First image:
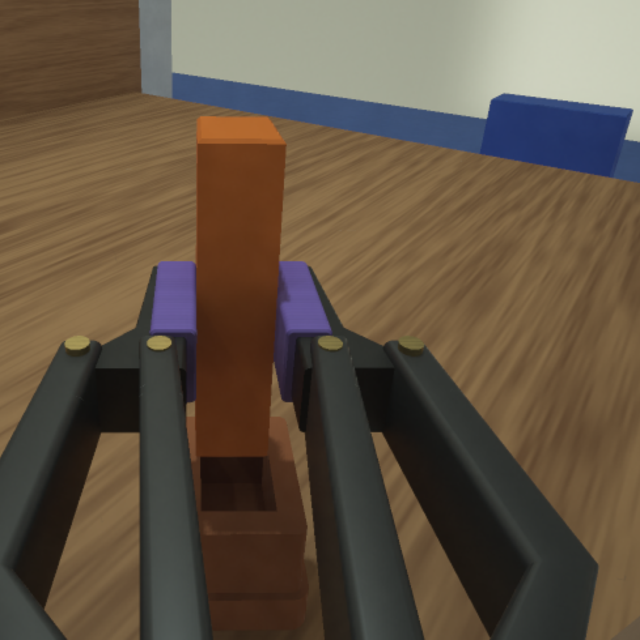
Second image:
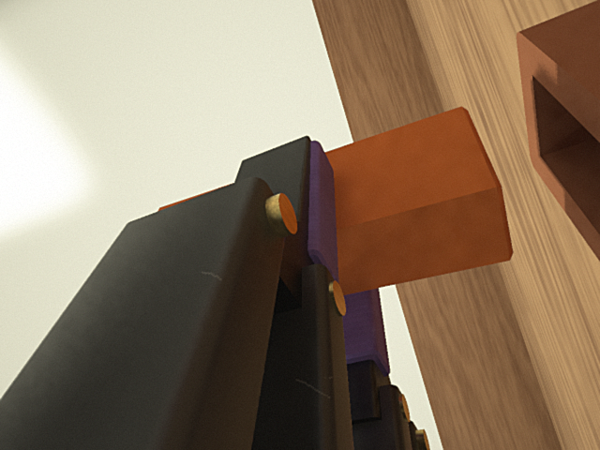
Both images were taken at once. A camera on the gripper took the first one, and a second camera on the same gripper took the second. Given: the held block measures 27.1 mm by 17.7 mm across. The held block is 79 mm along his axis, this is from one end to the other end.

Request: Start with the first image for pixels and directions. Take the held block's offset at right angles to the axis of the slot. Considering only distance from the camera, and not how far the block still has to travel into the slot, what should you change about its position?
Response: Move it closer to the camera
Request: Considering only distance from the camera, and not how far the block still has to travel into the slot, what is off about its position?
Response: It is too far from the camera
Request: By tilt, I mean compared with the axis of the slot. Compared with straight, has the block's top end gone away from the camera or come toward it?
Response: Away
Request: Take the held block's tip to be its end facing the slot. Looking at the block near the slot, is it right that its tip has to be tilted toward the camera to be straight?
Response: No
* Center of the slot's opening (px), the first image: [235, 468]
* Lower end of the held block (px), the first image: [228, 423]
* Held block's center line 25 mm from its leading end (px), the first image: [231, 341]
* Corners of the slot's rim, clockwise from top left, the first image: [199, 432], [265, 432], [277, 511], [201, 511]
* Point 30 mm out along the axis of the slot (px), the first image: [239, 378]
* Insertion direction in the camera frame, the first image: [-0.01, 0.91, 0.42]
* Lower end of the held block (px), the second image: [489, 177]
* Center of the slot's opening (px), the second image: [568, 156]
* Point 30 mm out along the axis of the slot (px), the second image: [399, 208]
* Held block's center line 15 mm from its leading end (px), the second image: [411, 198]
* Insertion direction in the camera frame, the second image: [0.91, -0.29, -0.29]
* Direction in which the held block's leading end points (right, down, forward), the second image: [0.91, -0.25, -0.33]
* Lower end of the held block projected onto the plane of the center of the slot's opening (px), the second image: [560, 155]
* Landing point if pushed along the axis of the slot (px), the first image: [227, 459]
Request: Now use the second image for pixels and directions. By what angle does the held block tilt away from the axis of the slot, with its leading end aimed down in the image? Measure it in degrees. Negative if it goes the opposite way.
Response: 2
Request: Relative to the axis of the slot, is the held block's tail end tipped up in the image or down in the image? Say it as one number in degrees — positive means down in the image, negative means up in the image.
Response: -2
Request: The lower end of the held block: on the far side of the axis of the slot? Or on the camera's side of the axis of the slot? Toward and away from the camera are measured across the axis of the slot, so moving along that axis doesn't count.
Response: Far side
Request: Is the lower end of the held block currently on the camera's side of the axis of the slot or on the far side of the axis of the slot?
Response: Far side
